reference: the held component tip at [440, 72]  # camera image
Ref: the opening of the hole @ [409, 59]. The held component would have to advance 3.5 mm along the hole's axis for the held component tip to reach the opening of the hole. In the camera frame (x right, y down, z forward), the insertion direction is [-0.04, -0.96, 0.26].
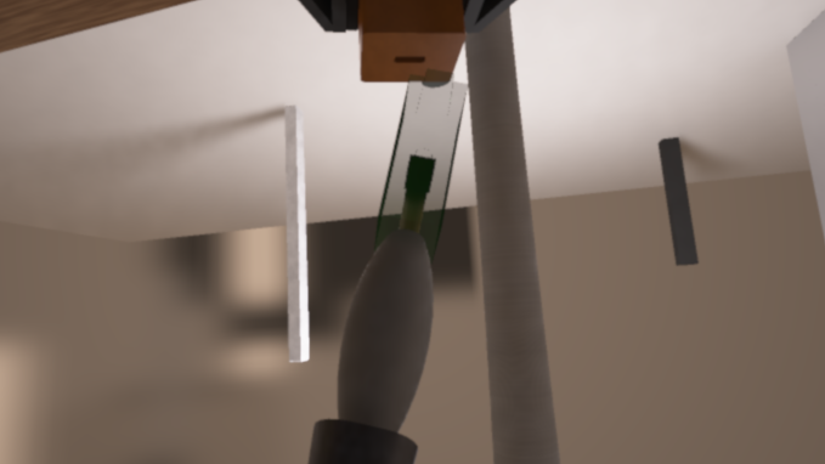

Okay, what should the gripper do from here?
Tilt the held component's tail end 9 deg right and 29 deg to the far side, pivoting on its tip. Shift the held component 4.9 mm left. Then push it straight in.
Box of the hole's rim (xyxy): [394, 56, 425, 62]
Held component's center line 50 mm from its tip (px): [387, 328]
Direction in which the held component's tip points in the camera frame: [0.19, -0.72, 0.66]
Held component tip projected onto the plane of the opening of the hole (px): [438, 55]
